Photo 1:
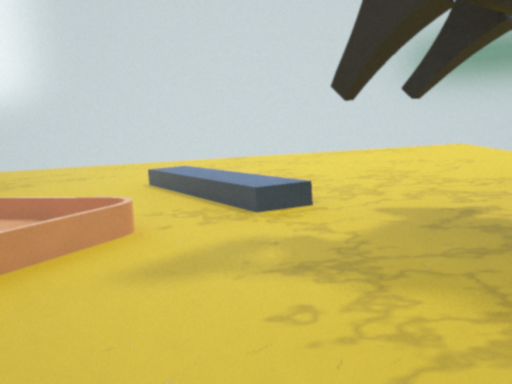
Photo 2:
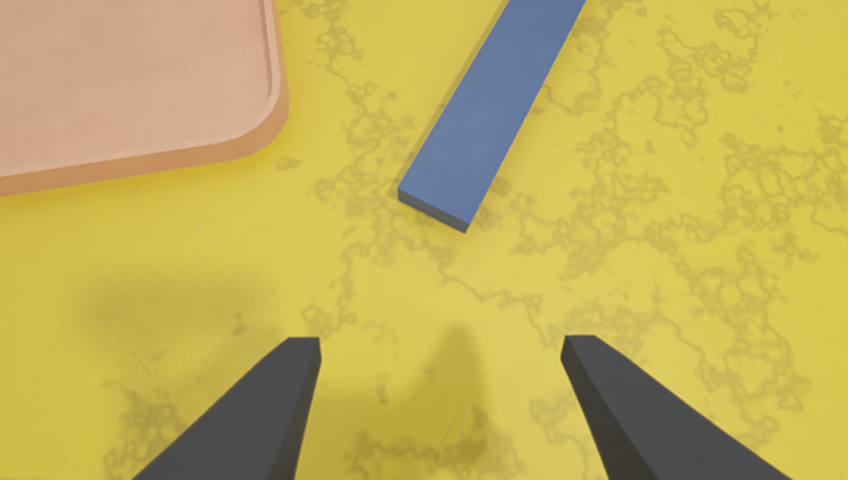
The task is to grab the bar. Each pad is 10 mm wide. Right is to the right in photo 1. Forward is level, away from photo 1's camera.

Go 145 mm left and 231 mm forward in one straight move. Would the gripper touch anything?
No
